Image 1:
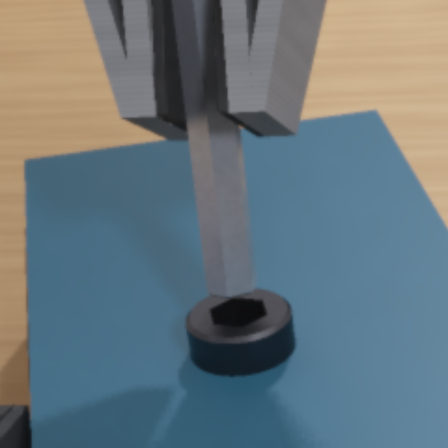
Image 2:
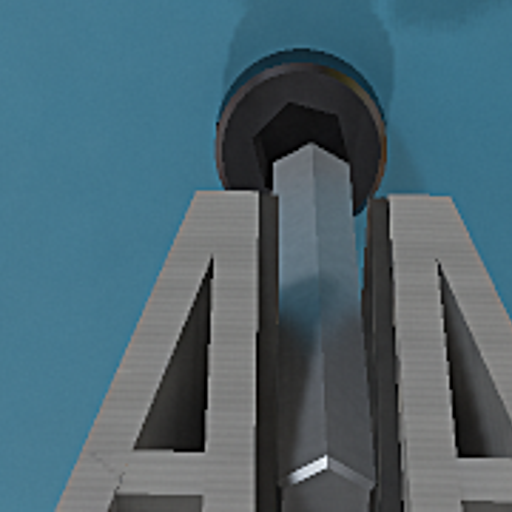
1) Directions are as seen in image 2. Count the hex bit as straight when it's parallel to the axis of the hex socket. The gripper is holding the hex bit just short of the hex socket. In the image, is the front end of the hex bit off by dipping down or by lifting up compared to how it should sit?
up
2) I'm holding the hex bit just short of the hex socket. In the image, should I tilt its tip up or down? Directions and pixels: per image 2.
Down
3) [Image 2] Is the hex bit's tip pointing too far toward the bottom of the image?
No
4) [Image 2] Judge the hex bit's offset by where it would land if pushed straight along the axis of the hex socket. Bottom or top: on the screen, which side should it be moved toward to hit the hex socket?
top
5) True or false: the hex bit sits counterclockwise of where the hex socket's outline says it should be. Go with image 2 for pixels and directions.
False.
